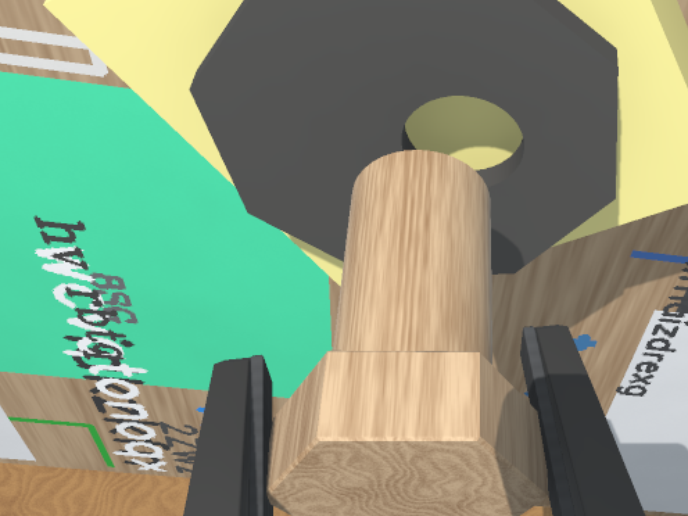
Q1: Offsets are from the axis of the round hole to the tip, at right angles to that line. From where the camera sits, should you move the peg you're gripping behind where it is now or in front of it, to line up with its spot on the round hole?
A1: Behind

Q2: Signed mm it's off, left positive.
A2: 7.1 mm

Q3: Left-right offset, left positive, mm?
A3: 7.1 mm

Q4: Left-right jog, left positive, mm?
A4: -7.1 mm

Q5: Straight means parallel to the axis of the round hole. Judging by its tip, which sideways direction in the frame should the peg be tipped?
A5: Right

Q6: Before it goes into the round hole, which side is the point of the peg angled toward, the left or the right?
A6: It's angled toward the left.

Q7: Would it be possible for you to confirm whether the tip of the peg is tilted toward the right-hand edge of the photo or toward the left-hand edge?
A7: It is tilted toward the left-hand edge.
